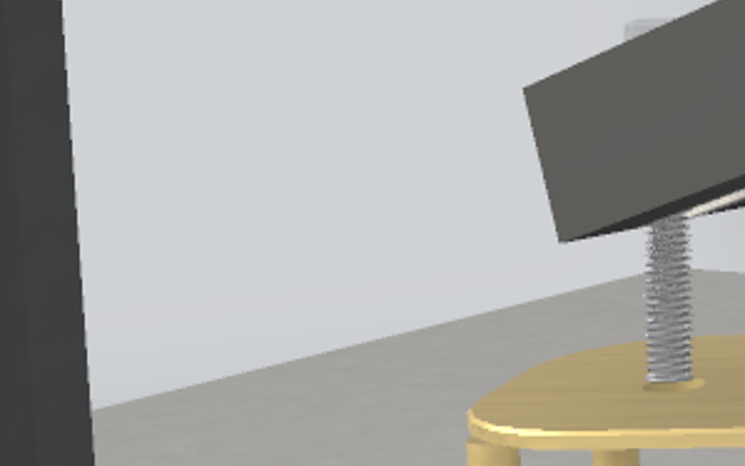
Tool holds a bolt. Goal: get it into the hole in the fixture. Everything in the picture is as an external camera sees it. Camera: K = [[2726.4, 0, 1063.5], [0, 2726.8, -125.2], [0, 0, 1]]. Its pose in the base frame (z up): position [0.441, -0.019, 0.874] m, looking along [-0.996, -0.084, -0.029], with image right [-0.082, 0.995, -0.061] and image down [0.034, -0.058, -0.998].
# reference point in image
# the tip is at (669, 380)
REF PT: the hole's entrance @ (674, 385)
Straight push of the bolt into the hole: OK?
No. Tilt the bolt's tail end 3 degrees to the left and 6 degrees toward the viewer, pivoting on its tip. Shift the bolt 0.6 mm toward the viewer. Then push it straight in.

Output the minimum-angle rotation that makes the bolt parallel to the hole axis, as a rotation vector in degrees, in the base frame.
[2, 7, 0]

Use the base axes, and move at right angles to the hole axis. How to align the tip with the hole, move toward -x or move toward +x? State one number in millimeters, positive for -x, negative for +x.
-0.4

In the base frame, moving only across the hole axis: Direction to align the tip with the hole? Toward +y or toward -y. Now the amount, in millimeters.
0.6 mm +y

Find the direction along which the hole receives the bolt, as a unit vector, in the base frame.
[0.00, 0.00, -1.00]

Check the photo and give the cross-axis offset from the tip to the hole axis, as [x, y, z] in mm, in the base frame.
[0.4, 0.6, 0.0]

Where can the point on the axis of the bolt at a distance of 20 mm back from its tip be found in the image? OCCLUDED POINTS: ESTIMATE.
(667, 180)

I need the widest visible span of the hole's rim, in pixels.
64

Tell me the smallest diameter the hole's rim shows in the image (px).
13

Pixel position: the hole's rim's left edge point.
(642, 388)

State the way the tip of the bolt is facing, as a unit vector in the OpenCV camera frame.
[0.02, 1.00, -0.09]

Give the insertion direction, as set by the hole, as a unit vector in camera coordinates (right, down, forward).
[0.06, 1.00, 0.03]

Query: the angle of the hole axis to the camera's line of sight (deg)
78

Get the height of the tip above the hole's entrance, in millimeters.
0.4

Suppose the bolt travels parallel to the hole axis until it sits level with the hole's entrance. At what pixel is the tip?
(670, 384)

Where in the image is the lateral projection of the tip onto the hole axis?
(674, 380)
